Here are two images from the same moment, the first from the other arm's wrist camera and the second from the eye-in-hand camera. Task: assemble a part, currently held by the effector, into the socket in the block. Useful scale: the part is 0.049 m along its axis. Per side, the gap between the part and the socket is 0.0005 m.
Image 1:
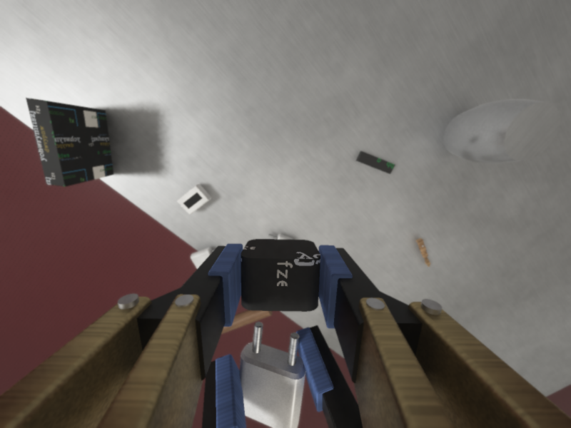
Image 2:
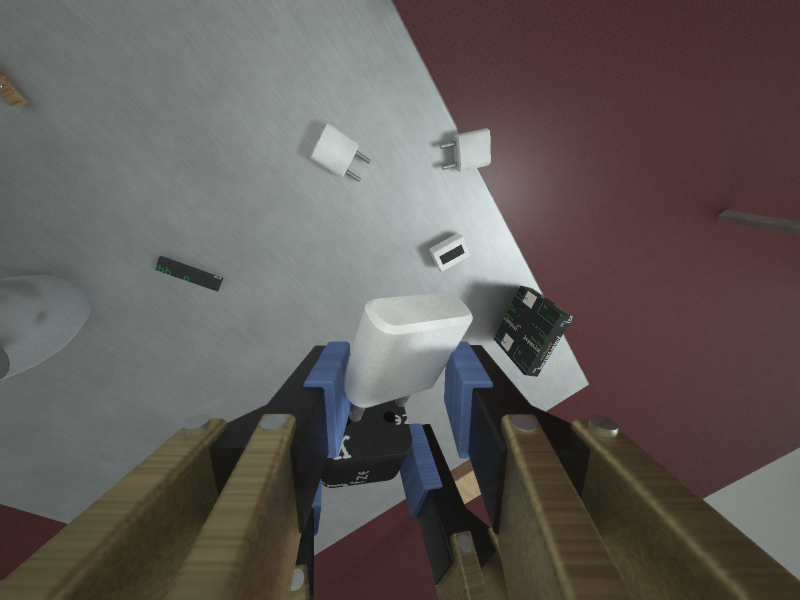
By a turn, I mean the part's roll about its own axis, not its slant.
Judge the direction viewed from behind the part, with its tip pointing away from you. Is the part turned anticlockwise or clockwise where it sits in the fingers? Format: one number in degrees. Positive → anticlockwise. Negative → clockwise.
29
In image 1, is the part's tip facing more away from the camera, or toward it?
toward
